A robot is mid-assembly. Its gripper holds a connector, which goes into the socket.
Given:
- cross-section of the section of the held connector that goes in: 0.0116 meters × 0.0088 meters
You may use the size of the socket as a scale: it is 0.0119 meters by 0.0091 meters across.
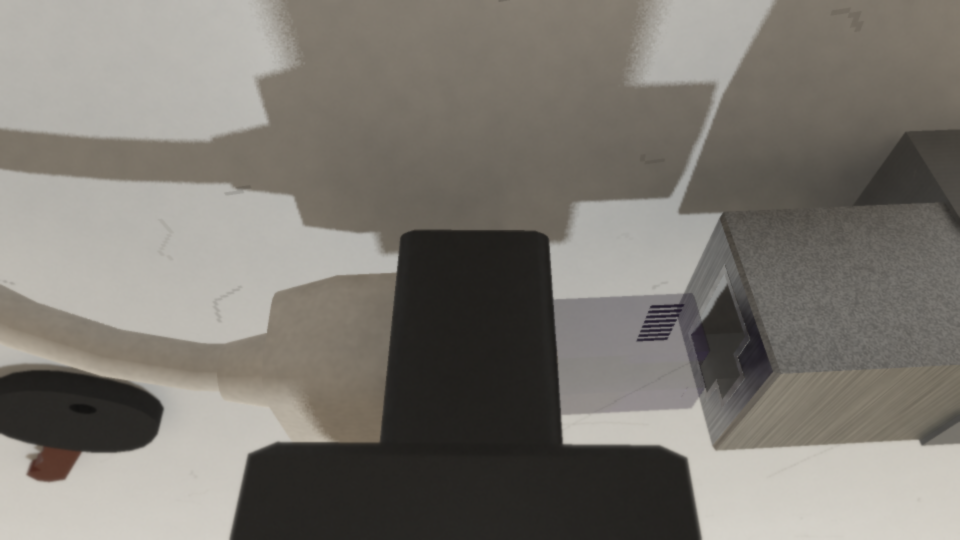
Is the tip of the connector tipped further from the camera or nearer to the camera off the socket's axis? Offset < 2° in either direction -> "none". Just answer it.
none

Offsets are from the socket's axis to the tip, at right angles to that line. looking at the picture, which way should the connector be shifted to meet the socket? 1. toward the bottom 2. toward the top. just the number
2

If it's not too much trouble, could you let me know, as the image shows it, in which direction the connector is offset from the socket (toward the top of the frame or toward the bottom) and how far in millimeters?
Toward the bottom of the frame, 1.3 mm

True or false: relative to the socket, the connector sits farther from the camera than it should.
True

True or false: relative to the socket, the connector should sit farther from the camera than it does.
False

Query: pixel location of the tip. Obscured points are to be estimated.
[687, 349]

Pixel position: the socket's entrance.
[715, 335]

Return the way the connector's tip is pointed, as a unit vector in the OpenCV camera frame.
[1.00, -0.04, 0.03]

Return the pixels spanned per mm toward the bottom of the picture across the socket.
10.0

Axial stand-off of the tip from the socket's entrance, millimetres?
1.9 mm

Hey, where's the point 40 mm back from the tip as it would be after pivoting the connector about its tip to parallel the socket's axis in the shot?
[302, 368]

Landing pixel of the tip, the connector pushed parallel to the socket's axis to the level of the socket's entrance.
[705, 348]
